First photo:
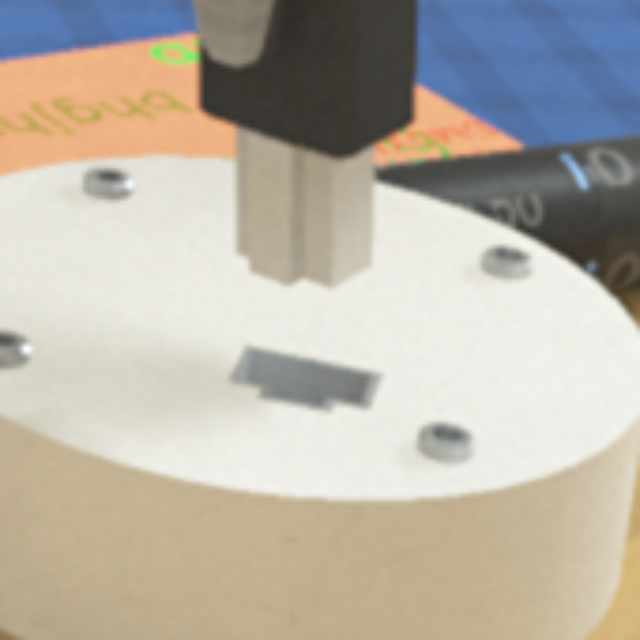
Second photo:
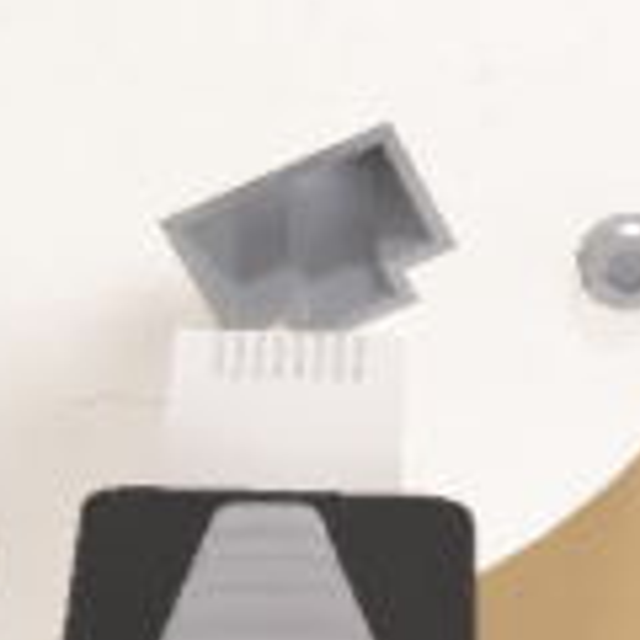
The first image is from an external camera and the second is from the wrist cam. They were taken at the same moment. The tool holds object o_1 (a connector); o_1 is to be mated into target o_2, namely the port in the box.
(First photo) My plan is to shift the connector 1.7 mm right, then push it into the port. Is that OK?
Not yet. Swing the connector's back end 6 degrees right and 2 degrees farther from the camera, pivoting on its leading end. Turn it 26 degrees counterclockwise, as seen from its back end. Then make that move, and guide it straight in.
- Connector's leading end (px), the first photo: (303, 262)
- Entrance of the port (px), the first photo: (306, 377)
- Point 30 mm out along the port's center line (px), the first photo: (343, 92)
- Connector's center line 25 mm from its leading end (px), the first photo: (307, 22)
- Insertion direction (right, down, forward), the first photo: [-0.08, 0.95, 0.29]
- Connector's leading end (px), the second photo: (290, 379)
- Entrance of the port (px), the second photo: (308, 234)
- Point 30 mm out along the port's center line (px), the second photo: (326, 574)
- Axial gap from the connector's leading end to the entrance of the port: 12.2 mm
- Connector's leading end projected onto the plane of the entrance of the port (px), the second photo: (285, 253)
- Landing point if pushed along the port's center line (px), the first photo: (289, 376)
